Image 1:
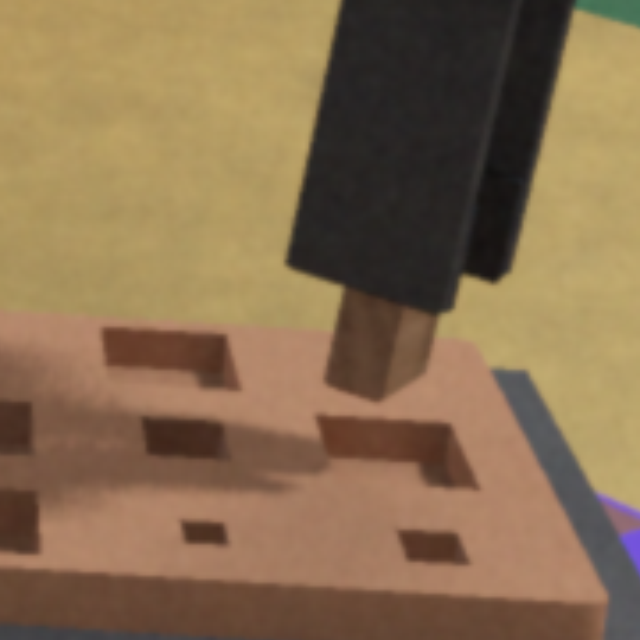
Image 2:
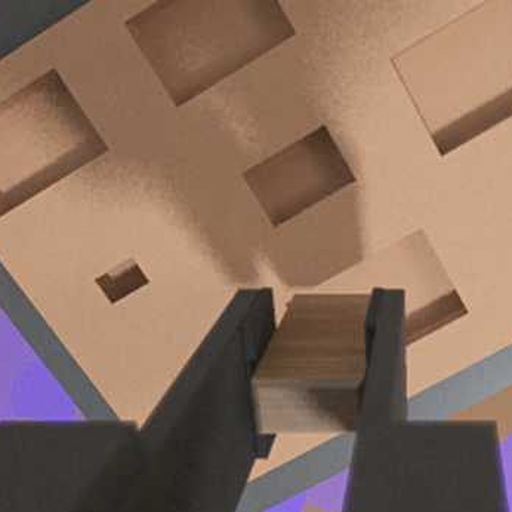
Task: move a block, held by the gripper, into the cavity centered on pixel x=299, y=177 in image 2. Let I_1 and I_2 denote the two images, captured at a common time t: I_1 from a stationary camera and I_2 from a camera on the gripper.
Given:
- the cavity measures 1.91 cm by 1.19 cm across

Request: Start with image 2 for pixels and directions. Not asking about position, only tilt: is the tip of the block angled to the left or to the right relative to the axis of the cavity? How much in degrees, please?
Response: right, 1°
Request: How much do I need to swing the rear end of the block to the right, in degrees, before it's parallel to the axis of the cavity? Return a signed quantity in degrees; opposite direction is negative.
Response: 1
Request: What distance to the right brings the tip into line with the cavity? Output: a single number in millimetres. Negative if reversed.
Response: -8.0
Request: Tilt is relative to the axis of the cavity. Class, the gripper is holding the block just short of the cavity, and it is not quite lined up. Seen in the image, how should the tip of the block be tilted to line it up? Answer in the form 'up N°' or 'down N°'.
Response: down 7°
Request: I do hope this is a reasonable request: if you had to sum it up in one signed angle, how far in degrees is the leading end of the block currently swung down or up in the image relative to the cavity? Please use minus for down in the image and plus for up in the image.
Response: +7°
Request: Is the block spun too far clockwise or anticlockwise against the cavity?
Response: clockwise
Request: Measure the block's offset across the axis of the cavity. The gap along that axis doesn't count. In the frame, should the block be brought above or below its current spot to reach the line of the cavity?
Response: Above
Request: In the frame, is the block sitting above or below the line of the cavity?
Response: Below
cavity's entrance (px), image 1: (185, 438)
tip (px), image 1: (373, 383)
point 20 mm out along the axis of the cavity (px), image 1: (197, 304)
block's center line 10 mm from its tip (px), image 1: (388, 317)
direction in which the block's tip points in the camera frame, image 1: [-0.15, 0.91, 0.38]
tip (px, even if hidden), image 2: (339, 314)
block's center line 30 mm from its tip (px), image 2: (315, 389)
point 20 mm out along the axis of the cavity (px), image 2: (280, 186)
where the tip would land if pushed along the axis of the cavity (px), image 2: (345, 300)
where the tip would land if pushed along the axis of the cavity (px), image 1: (365, 459)
